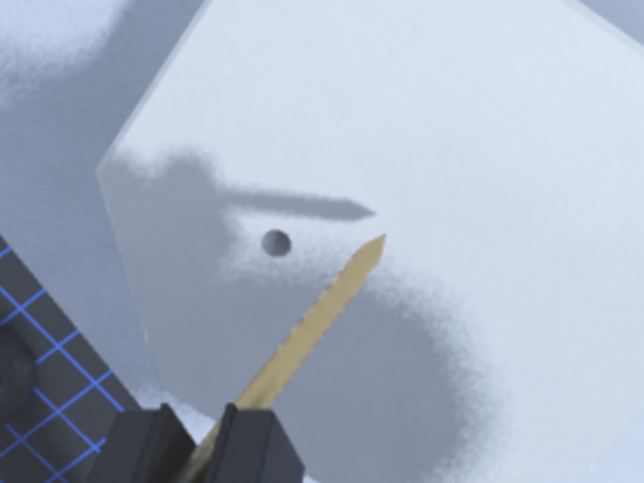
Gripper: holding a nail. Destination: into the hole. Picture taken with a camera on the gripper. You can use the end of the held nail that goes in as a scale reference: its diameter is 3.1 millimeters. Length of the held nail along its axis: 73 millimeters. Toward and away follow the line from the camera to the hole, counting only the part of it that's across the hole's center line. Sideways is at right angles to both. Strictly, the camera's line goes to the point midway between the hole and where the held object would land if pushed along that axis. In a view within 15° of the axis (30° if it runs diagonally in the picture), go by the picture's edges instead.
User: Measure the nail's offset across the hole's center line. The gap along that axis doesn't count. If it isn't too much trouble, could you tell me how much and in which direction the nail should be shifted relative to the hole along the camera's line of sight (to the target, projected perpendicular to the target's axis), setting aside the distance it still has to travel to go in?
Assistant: 11 mm away from the camera
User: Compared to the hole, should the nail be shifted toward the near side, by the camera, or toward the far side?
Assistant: Toward the far side, 11 mm.
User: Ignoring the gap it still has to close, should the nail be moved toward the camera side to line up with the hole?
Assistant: No
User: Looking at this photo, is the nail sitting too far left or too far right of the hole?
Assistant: It's sitting too far right.
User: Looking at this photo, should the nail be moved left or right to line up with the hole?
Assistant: It should be moved left.
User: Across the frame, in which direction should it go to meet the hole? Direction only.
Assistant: left
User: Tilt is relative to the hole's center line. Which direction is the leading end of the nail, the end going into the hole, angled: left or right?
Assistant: right
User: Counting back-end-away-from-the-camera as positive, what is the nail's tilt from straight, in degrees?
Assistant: 9.4 degrees
